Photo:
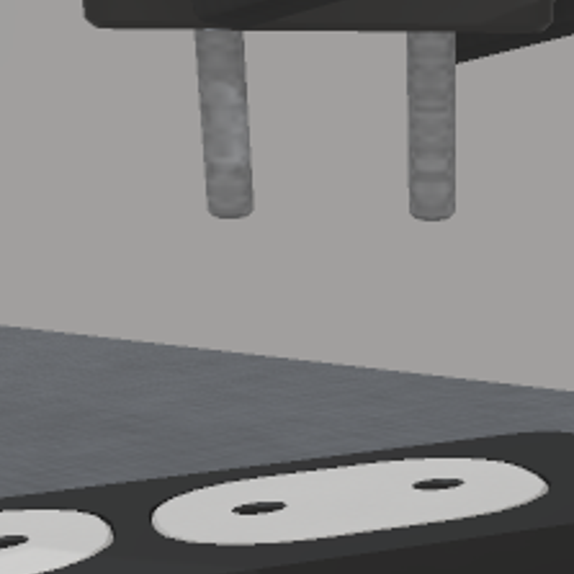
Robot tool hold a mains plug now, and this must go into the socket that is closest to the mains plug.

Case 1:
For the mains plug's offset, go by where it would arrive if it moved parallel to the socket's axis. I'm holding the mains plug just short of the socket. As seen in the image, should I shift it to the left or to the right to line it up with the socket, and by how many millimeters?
To the left, 0.8 mm
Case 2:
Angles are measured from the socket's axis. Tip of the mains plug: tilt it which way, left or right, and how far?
3° to the right
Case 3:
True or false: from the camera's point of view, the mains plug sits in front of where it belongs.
True
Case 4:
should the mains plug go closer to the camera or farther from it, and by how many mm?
farther from the camera, 5.9 mm
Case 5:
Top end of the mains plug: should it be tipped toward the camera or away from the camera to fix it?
away
